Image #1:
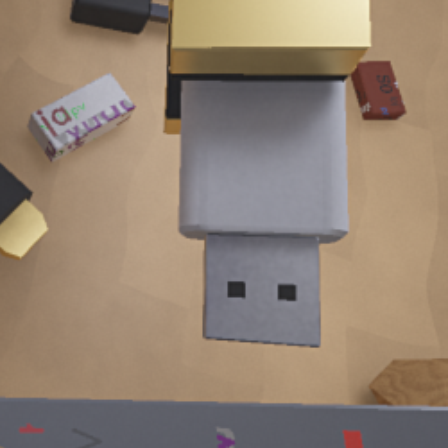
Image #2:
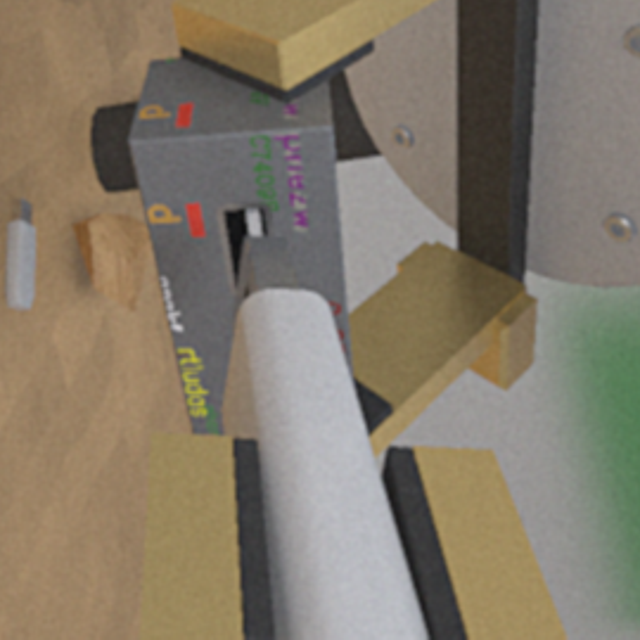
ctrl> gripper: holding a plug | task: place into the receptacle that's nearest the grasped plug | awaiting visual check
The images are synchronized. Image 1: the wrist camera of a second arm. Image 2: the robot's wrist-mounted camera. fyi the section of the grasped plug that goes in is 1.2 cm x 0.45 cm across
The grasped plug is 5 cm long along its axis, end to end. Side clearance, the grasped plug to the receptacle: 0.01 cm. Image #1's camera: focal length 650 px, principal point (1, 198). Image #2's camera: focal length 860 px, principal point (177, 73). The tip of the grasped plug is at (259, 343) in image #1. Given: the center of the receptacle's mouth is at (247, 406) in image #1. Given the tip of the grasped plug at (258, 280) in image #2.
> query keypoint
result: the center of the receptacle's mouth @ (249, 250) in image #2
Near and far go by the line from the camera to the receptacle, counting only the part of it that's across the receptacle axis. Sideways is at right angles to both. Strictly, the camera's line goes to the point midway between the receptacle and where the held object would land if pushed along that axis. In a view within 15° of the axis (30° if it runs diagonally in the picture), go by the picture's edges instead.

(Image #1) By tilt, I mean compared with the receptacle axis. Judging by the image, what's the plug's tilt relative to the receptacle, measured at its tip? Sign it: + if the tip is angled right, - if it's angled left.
-6°

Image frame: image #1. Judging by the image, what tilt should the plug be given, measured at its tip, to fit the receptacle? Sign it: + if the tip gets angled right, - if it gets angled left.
6°

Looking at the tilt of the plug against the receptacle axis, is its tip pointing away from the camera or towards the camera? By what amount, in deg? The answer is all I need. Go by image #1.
away, 7°

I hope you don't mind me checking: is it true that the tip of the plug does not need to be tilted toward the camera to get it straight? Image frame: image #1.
No

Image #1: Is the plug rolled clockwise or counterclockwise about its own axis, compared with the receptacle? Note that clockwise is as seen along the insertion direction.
clockwise

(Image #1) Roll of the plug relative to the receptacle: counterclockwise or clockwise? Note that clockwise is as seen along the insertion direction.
clockwise
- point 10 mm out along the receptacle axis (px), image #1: (237, 316)
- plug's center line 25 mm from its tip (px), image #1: (259, 129)
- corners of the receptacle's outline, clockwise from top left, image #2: (222, 209), (264, 207), (275, 288), (235, 290)
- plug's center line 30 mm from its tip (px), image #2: (307, 530)
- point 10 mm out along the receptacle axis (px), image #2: (246, 312)
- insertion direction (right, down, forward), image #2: [0.10, -0.49, 0.86]
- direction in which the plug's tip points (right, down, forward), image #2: [-0.04, -0.43, 0.90]
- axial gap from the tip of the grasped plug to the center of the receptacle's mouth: 7 mm
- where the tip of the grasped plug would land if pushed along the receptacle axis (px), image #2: (259, 238)
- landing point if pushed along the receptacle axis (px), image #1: (266, 406)

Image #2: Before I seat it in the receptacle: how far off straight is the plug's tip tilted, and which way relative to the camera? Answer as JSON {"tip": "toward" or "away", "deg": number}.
{"tip": "away", "deg": 4}

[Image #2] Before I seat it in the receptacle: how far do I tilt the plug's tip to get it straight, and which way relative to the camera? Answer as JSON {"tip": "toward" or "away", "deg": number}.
{"tip": "toward", "deg": 4}
